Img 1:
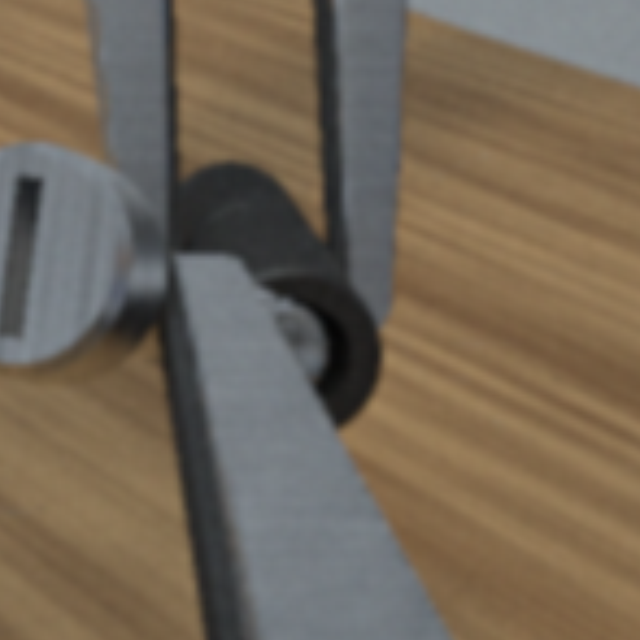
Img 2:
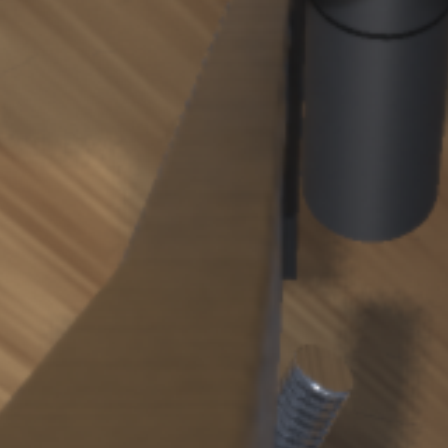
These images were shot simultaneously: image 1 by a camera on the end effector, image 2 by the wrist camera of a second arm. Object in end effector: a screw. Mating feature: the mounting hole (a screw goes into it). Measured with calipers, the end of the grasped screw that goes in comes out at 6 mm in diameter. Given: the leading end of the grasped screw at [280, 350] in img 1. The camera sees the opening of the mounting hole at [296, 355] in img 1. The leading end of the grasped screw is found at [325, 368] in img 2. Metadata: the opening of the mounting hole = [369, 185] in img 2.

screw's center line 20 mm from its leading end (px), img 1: [155, 304]
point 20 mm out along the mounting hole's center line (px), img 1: [339, 436]
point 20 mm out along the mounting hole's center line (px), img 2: [361, 332]
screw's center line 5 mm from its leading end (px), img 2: [299, 413]
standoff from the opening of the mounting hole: 18.3 mm
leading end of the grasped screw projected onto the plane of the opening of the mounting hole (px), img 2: [331, 232]
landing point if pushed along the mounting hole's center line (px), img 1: [248, 285]

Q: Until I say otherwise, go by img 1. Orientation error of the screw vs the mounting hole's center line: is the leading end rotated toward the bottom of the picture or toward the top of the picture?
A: down

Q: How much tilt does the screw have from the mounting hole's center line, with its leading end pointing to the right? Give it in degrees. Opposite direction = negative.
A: 26

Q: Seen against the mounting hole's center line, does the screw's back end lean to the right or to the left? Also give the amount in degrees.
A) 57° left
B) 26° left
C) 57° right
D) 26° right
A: B

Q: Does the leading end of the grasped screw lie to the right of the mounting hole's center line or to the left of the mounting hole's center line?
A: left

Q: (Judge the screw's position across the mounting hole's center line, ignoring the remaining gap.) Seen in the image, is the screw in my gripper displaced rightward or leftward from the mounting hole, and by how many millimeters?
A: Leftward, 3.3 mm

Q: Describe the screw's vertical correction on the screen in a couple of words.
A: Move it down

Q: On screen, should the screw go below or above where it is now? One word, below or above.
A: below
